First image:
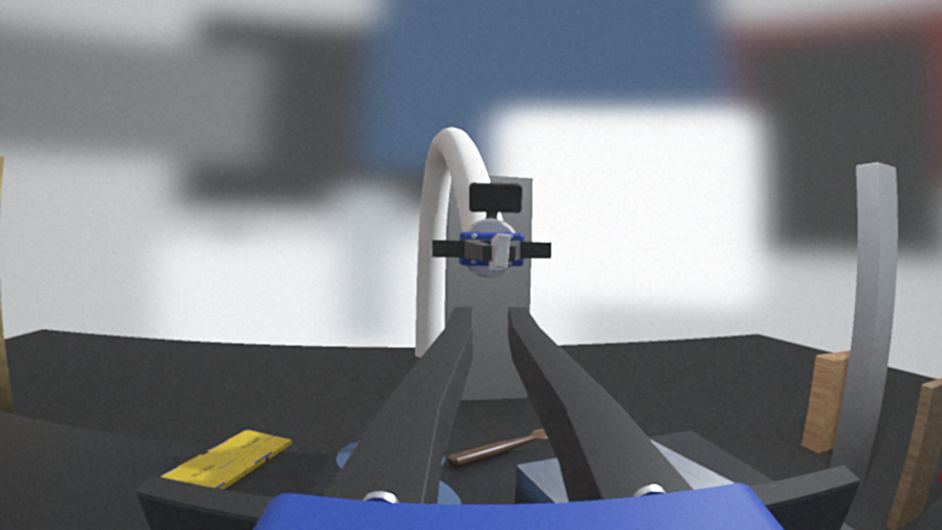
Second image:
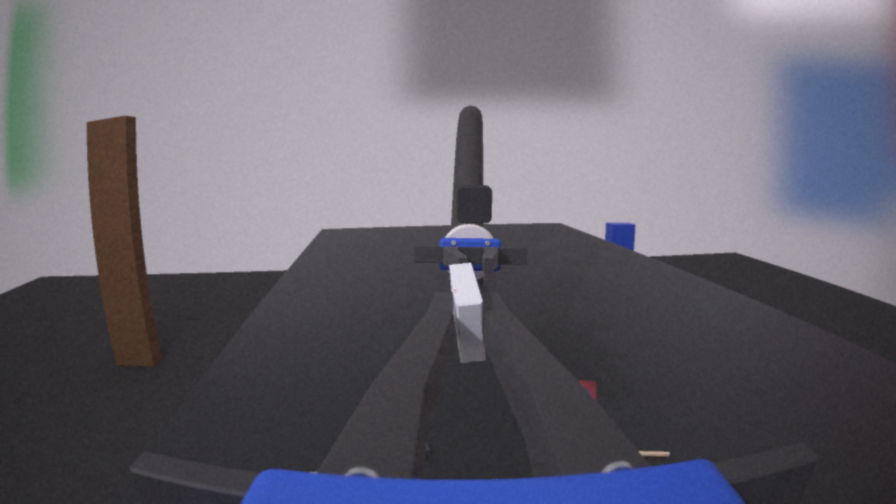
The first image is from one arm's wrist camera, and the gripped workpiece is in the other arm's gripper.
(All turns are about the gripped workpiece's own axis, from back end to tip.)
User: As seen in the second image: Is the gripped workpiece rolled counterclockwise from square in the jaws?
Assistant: yes
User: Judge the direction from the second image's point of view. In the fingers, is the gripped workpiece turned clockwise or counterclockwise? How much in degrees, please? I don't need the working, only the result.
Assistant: counterclockwise, 4.6°
